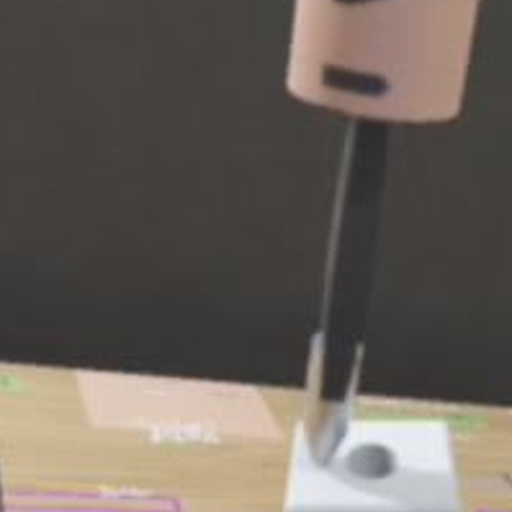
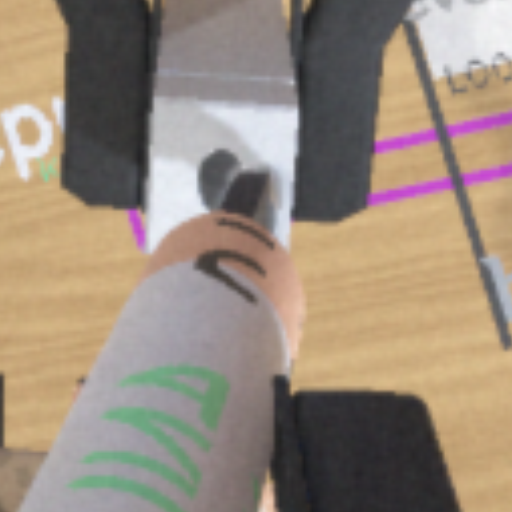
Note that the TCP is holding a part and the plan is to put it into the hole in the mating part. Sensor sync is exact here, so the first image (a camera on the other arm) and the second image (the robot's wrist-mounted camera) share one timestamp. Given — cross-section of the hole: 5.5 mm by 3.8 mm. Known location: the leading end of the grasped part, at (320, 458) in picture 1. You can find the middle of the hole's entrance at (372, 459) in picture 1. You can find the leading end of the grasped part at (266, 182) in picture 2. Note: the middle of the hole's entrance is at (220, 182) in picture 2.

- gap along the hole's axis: 0.3 mm
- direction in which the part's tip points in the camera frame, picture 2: [0.18, -0.15, 0.97]
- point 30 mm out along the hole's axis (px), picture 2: (221, 346)
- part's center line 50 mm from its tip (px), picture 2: (159, 473)
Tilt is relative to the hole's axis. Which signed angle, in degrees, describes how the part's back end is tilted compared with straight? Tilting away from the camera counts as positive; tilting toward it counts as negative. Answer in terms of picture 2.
-3°
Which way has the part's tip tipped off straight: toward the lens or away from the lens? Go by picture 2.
Away from the lens, by 3°.
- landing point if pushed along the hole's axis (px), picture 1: (320, 462)
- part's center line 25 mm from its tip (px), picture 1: (370, 117)
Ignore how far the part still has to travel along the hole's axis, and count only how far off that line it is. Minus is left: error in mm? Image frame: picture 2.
3.7 mm
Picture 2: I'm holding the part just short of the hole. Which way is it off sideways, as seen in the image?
Right.
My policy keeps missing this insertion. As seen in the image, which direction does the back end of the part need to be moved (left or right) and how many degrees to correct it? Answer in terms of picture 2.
Right, 8 degrees
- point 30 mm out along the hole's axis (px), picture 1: (372, 35)
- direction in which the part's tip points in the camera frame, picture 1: [-0.14, 0.93, 0.35]
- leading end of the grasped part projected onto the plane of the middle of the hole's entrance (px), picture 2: (266, 181)
